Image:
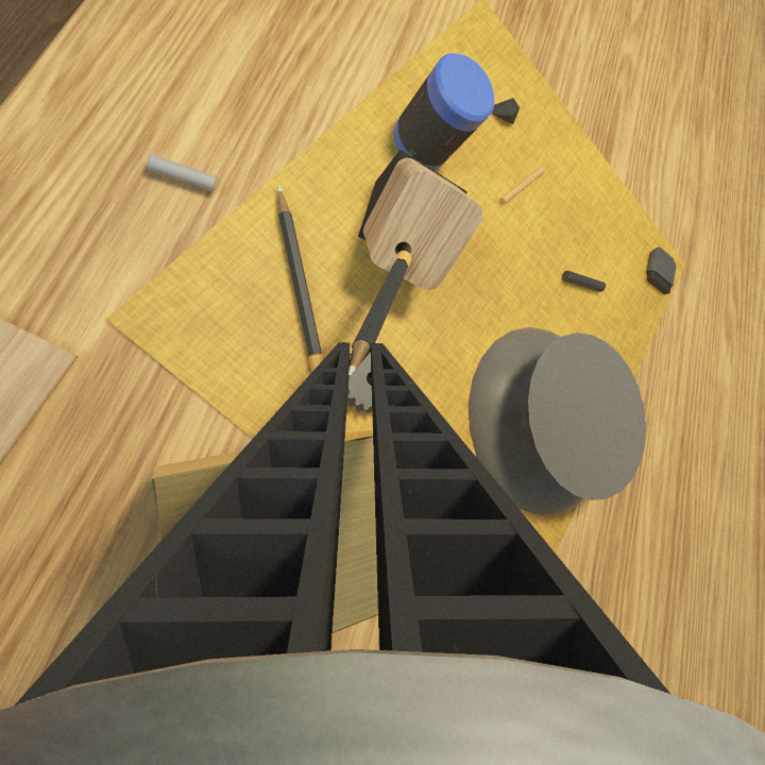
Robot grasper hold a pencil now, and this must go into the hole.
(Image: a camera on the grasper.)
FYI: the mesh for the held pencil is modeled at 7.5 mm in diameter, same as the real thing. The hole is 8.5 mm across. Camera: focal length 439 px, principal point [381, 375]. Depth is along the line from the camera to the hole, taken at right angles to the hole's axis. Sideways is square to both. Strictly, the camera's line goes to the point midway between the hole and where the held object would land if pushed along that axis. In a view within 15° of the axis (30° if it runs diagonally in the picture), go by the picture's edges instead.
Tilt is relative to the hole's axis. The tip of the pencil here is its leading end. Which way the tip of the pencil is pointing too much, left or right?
It points too much to the right.

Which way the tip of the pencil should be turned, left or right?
It should be turned to the left.

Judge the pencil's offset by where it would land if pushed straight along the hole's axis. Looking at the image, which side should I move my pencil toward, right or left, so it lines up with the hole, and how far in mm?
Right, 1 mm

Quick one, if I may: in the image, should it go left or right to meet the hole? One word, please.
right

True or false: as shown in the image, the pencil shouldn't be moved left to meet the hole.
True

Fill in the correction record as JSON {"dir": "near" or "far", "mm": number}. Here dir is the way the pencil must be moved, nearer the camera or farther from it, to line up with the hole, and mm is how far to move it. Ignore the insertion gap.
{"dir": "near", "mm": 2}

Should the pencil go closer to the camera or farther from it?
Closer
